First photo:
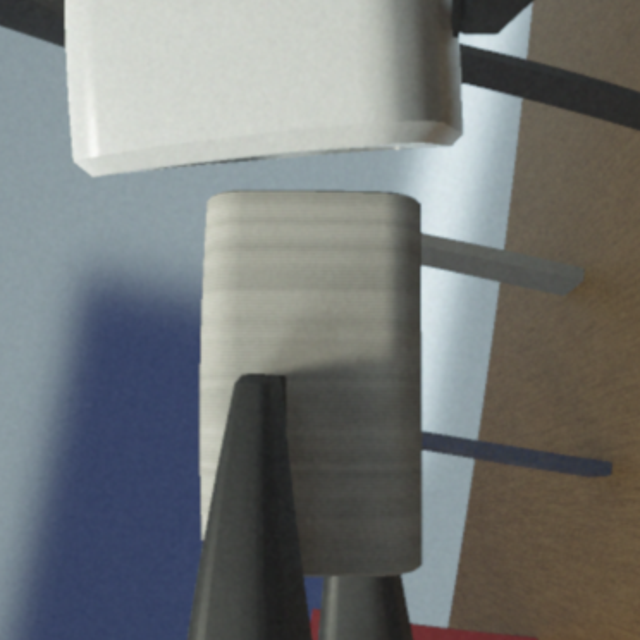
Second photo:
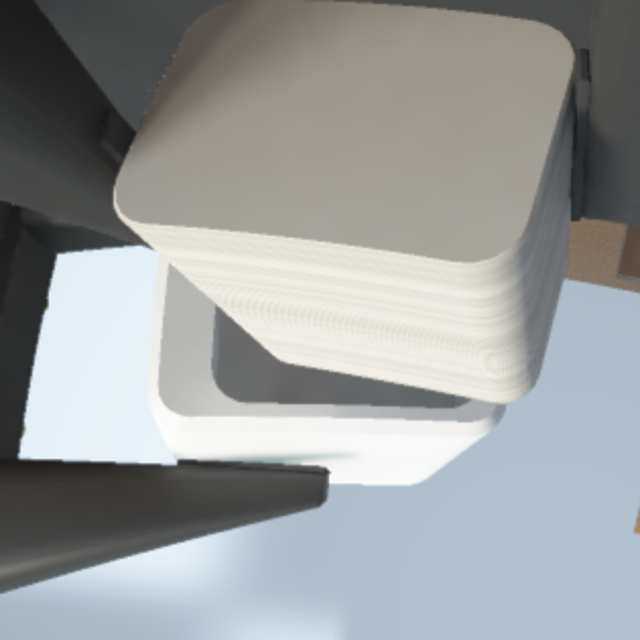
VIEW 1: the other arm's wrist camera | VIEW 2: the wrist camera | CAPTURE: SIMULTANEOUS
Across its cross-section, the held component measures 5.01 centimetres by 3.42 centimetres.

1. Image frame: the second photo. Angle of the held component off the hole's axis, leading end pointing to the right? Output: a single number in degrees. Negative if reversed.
19
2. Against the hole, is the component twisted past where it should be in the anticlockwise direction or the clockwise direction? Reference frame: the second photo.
clockwise
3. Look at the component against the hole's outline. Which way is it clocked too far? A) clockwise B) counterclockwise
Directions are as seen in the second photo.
A
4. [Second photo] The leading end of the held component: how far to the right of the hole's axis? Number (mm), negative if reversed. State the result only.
8.7
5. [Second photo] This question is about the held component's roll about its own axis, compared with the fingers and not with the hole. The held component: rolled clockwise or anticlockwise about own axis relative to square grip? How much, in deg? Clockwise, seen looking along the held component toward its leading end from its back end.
14° clockwise
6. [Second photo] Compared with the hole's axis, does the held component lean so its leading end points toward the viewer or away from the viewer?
away
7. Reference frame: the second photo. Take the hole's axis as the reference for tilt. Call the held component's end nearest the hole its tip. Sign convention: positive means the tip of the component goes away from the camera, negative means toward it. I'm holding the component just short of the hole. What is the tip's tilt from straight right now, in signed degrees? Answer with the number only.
8
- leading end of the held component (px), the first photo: (316, 230)
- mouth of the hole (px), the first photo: (297, 155)
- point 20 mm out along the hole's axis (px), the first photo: (306, 270)
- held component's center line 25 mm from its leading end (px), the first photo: (314, 366)
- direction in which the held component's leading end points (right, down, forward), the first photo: [0.00, -1.00, 0.06]
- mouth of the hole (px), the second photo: (351, 314)
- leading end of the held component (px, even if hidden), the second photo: (414, 291)
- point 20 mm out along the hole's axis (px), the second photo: (367, 273)
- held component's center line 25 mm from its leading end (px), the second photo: (387, 230)
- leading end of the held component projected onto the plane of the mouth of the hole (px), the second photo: (399, 318)
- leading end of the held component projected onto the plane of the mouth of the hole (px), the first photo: (310, 154)
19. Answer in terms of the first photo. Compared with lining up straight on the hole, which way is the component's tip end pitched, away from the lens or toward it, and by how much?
Away from the lens, 20°
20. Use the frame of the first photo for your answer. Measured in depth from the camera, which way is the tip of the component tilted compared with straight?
Away from the camera
